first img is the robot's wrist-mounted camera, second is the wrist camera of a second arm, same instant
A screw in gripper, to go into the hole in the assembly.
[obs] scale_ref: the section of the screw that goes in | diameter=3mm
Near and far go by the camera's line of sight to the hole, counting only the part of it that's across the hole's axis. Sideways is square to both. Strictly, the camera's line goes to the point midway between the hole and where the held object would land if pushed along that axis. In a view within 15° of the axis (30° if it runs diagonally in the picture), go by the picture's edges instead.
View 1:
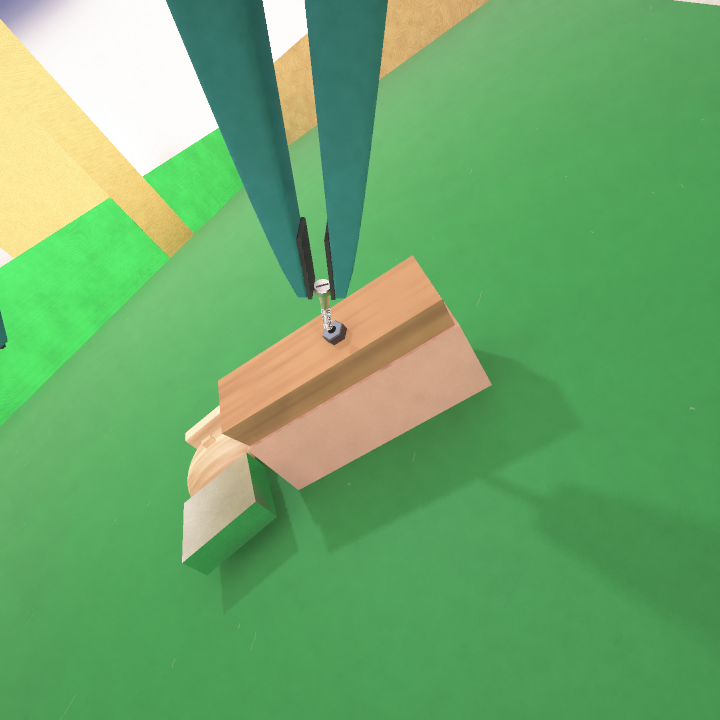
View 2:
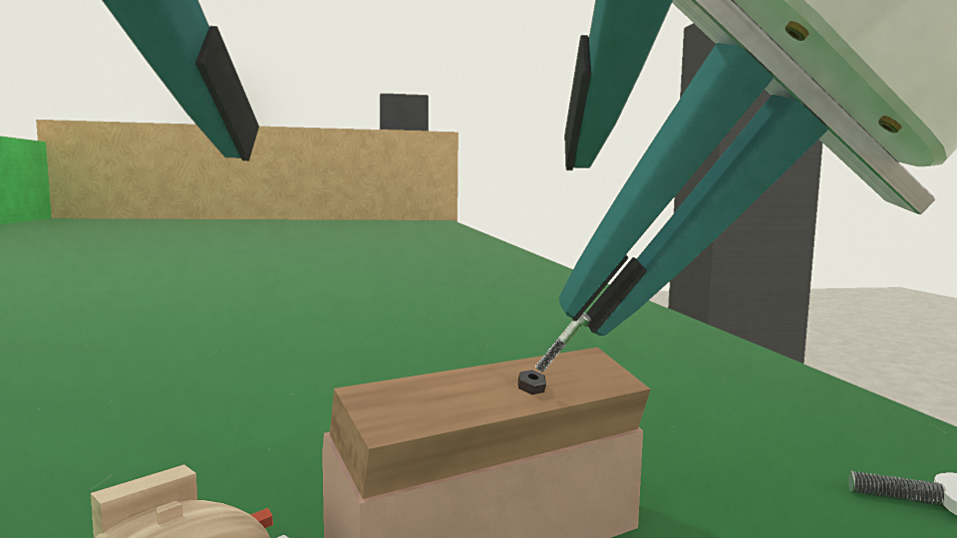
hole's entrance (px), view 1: [332, 329]
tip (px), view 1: [328, 326]
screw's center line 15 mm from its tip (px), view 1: [324, 298]
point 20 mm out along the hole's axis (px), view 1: [299, 295]
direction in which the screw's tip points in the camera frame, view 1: [0.00, 0.52, 0.86]
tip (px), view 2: [539, 369]
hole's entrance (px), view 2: [533, 376]
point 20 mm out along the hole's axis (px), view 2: [547, 316]
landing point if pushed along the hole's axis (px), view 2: [536, 379]
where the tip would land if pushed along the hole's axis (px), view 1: [333, 332]
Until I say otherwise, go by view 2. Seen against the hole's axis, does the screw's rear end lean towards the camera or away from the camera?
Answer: away
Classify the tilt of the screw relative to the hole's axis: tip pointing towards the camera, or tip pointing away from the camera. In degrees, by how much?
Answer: 10° towards
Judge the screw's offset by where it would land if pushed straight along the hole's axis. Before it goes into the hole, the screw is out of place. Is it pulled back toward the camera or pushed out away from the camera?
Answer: Pulled back
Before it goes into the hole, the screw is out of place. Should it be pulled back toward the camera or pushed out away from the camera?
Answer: Pushed out
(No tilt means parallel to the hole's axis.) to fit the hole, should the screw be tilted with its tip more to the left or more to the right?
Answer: right
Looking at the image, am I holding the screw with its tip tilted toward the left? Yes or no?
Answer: Yes
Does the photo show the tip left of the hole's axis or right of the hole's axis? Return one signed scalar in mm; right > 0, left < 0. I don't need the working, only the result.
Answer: +1
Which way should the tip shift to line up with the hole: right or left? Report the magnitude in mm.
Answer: 1 mm left
